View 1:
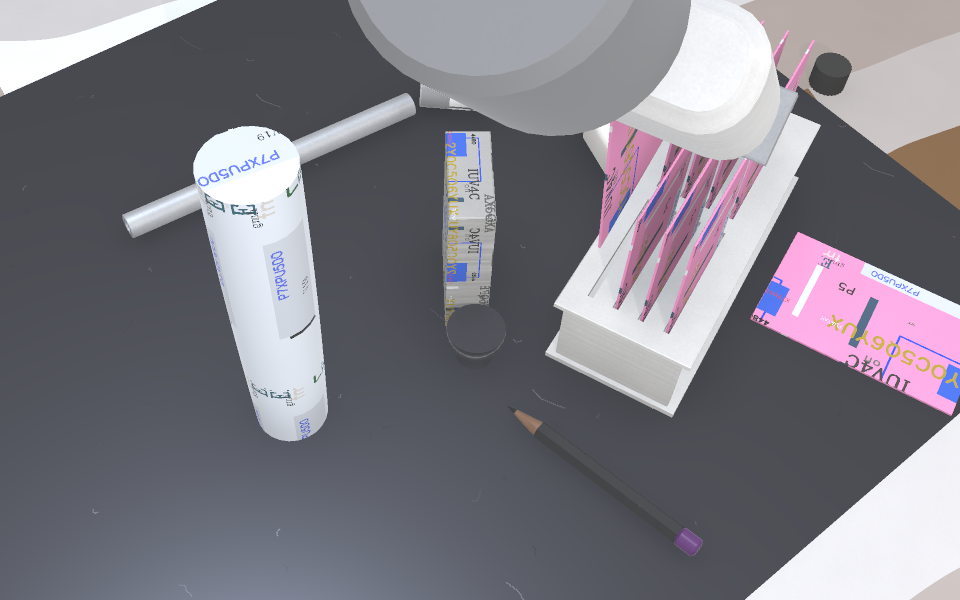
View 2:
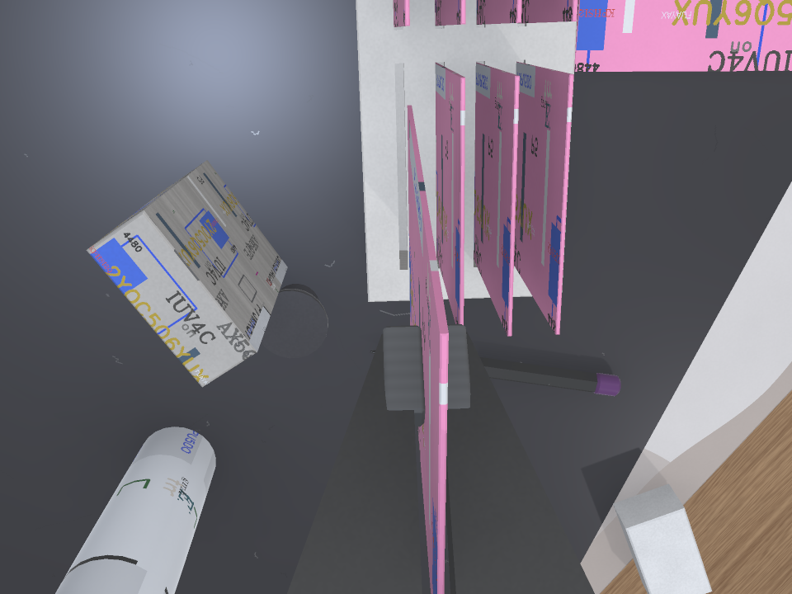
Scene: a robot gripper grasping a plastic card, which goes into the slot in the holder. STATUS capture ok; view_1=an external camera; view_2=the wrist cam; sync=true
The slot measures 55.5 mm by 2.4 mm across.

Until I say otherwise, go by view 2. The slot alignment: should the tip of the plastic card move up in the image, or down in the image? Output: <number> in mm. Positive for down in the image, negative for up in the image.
-5.1
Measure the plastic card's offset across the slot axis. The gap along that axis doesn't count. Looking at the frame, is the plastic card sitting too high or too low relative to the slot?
Too low
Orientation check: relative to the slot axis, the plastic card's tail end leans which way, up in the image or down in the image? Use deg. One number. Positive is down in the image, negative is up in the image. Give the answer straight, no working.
10
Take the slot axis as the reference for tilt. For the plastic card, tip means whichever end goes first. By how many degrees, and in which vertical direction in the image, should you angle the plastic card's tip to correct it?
10° down
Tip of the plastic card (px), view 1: (633, 189)
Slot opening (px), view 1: (621, 247)
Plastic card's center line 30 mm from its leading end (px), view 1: (639, 141)
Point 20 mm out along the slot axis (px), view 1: (629, 214)
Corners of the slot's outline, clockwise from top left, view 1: (648, 199), (653, 201), (593, 298), (587, 295)
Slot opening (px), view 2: (401, 171)
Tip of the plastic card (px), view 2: (410, 226)
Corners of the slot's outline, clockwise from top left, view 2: (394, 63), (403, 63), (408, 269), (399, 269)
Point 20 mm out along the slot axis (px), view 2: (404, 186)
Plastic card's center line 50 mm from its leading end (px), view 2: (424, 354)
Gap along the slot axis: 39.5 mm
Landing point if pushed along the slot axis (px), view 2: (403, 190)
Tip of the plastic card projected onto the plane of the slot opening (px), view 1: (616, 256)
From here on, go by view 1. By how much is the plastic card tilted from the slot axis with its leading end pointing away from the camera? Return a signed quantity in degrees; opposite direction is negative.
9
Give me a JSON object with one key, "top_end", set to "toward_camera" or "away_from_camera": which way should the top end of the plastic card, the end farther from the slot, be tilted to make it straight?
{"top_end": "away_from_camera"}
